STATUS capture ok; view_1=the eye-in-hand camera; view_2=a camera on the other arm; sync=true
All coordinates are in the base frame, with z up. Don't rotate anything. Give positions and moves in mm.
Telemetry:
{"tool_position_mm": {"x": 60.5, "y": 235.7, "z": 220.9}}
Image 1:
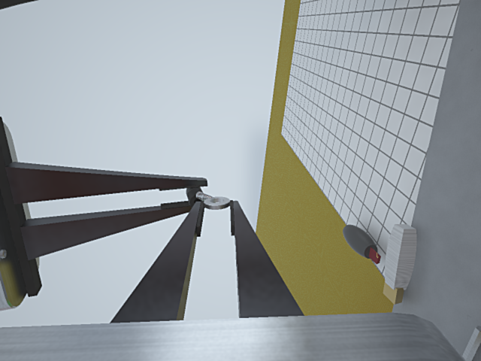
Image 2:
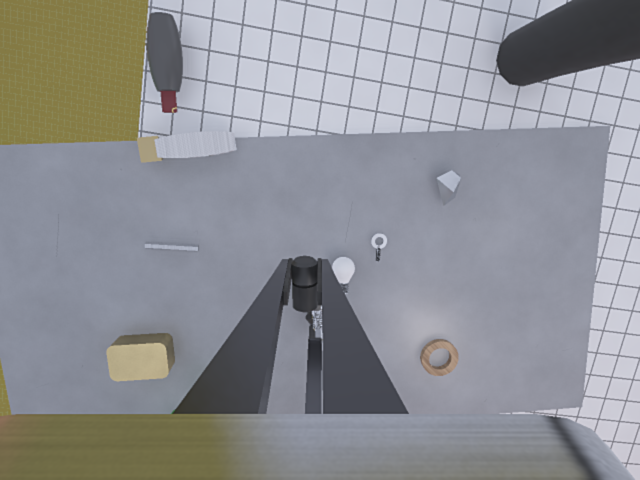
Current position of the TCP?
{"x": 60.5, "y": 235.7, "z": 220.9}
